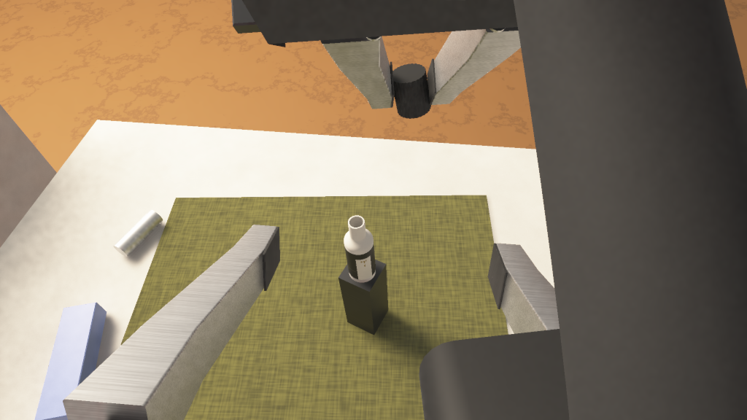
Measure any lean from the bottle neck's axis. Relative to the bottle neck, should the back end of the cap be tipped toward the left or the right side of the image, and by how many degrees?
Toward the right side, 9 degrees
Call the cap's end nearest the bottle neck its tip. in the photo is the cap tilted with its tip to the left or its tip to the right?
right
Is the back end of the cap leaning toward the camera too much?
No
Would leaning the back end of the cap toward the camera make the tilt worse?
No
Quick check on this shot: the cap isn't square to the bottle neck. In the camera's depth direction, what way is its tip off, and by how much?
Toward the camera, 6°
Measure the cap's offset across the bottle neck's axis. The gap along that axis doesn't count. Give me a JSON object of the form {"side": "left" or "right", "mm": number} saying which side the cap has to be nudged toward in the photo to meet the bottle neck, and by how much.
{"side": "left", "mm": 34.6}
